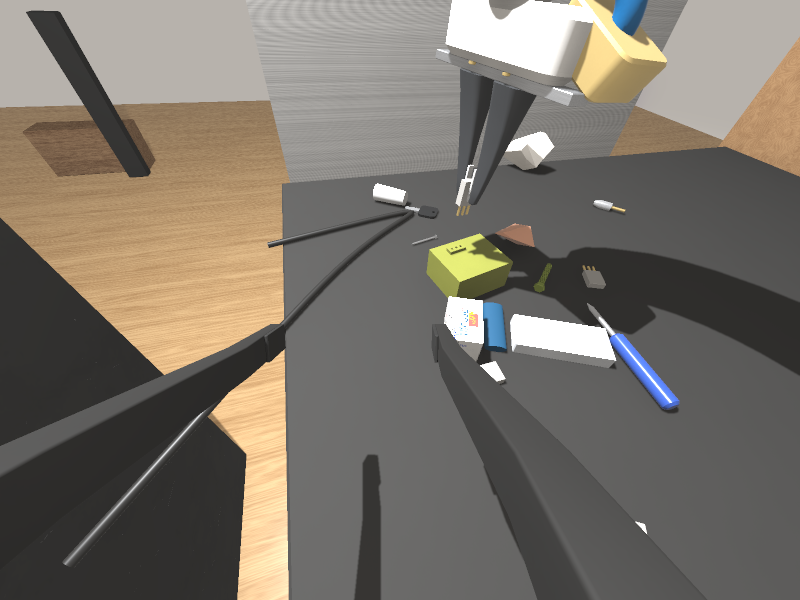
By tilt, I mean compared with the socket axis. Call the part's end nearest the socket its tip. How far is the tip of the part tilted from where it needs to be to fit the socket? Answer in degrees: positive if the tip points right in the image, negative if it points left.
-4°
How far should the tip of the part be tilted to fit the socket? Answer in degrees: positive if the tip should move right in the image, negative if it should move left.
+4°
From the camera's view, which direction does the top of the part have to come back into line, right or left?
Left
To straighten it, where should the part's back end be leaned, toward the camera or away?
It should be leaned toward the camera.
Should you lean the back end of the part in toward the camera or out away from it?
toward
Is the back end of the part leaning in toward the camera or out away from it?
away
